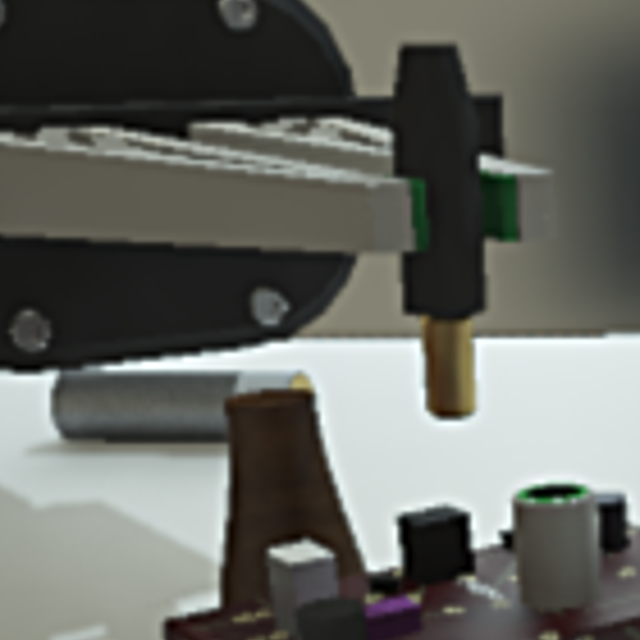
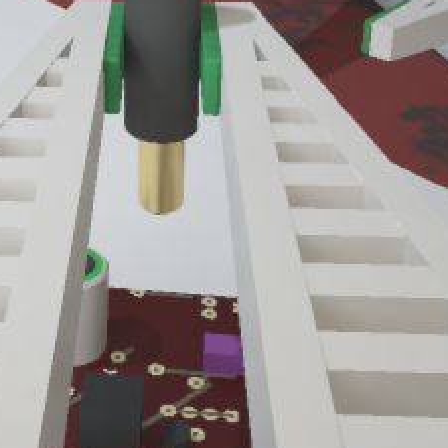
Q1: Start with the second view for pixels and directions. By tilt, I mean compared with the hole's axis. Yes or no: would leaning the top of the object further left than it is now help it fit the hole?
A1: no

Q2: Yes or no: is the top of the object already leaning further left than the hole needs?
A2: yes

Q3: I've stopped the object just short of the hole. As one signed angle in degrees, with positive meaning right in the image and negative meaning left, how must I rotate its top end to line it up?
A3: 2°

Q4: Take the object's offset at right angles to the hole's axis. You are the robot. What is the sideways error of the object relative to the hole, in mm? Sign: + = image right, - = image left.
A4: +10.8 mm

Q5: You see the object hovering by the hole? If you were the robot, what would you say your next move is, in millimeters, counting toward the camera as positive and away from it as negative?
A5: -1.7 mm
